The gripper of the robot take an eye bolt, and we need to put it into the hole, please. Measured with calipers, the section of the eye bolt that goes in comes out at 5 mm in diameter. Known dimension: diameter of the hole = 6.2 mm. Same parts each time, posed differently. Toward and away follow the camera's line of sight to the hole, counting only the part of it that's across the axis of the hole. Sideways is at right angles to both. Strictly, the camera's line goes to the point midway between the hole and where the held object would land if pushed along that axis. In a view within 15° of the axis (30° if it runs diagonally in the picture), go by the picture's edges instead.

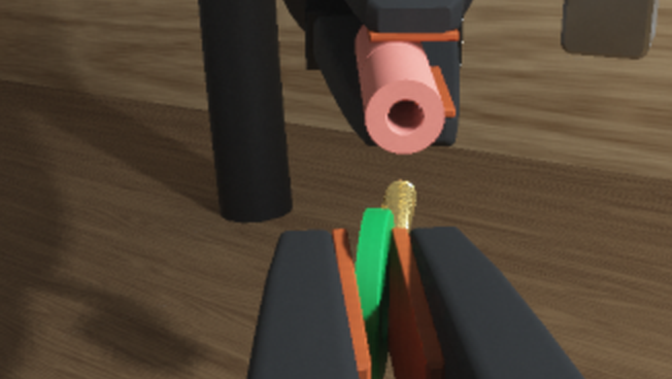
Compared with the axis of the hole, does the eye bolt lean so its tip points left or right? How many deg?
right, 8 degrees
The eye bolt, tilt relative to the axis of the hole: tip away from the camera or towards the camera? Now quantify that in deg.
away, 7 degrees
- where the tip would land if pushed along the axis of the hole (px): [389, 136]
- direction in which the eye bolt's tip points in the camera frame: [0.21, -0.28, 0.94]

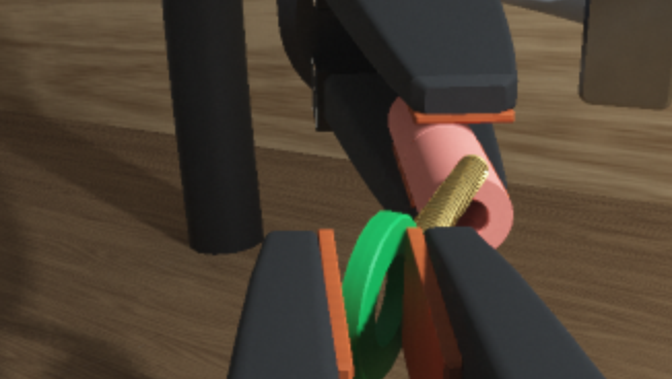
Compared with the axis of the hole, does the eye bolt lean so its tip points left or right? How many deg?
right, 27 degrees
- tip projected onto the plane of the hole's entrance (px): [472, 165]
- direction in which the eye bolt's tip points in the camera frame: [0.46, -0.40, 0.79]

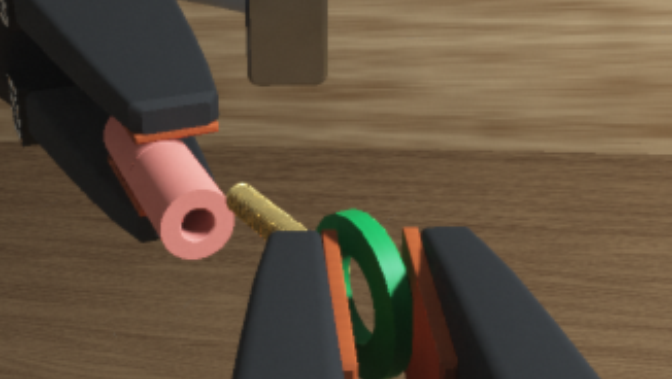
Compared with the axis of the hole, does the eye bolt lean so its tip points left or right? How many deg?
left, 4 degrees
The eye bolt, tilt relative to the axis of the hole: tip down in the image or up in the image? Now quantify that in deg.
down, 5 degrees
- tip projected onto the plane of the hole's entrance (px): [193, 140]
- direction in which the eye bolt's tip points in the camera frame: [-0.40, -0.27, 0.87]

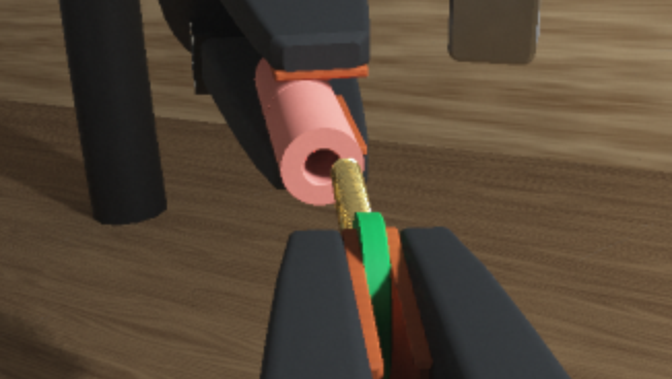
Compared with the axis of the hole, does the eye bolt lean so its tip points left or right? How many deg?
right, 5 degrees
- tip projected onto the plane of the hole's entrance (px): [334, 145]
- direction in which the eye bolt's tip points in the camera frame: [0.00, -0.39, 0.92]

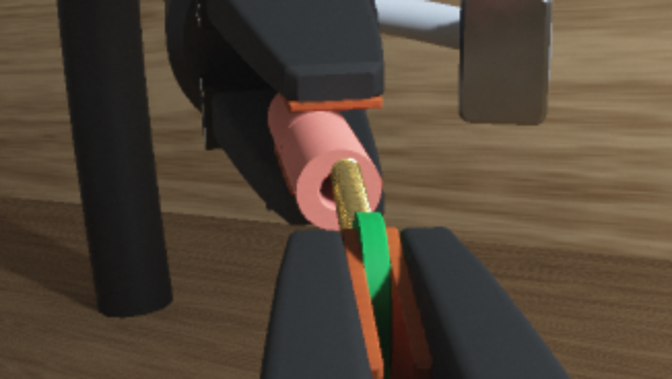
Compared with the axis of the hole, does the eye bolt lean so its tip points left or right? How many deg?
right, 7 degrees
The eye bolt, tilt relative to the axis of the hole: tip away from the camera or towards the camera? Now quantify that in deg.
towards, 3 degrees
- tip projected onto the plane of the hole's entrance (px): [339, 160]
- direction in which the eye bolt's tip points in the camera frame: [0.00, -0.39, 0.92]

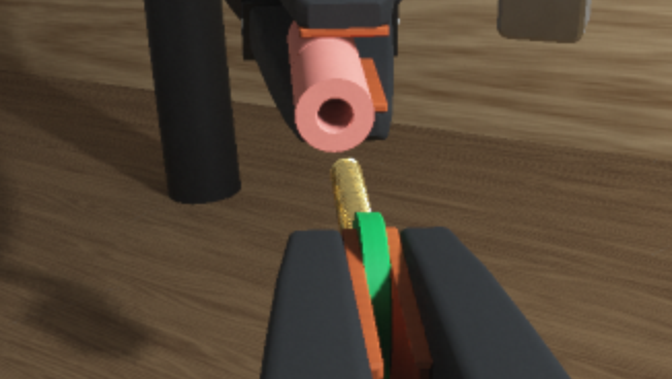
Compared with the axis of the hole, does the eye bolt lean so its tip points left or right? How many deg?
0 degrees
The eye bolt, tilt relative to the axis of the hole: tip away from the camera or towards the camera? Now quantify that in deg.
0 degrees
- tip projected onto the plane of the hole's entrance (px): [334, 115]
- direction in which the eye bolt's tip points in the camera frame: [0.00, -0.39, 0.92]

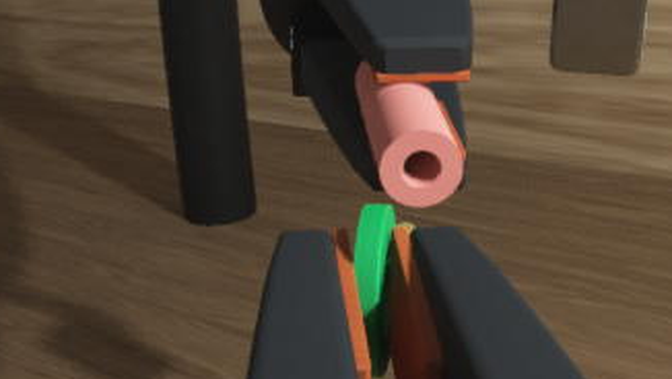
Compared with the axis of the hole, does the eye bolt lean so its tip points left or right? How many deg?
right, 7 degrees
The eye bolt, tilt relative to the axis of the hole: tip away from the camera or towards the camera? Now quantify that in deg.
away, 20 degrees
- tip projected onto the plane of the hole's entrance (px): [394, 201]
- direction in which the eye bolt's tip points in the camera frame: [0.23, -0.09, 0.97]
